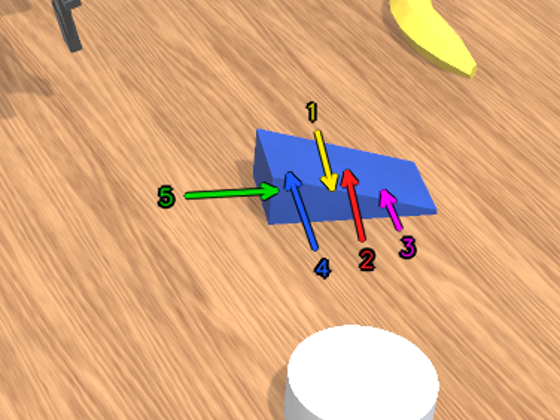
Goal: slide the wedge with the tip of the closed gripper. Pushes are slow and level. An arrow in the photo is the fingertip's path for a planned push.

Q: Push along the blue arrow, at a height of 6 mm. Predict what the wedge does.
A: It slides, and turns clockwise by about 45° (seen from above).
